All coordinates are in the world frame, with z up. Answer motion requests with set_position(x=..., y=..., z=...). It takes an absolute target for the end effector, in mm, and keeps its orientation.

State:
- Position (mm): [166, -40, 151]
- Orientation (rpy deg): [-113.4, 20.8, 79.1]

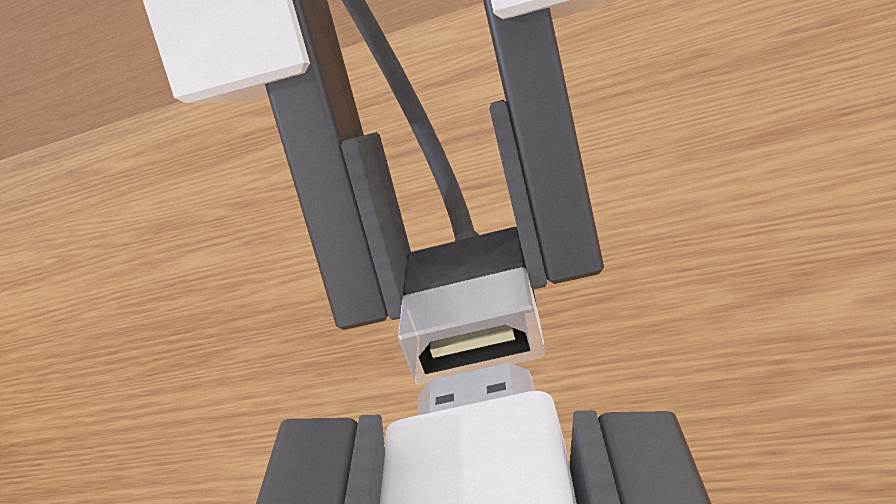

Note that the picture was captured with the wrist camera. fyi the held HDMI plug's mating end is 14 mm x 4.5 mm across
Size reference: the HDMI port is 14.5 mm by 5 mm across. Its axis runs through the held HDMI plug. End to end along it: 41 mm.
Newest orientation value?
[-113.4, 20.8, 79.1]
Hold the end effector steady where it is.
set_position(x=166, y=-40, z=151)
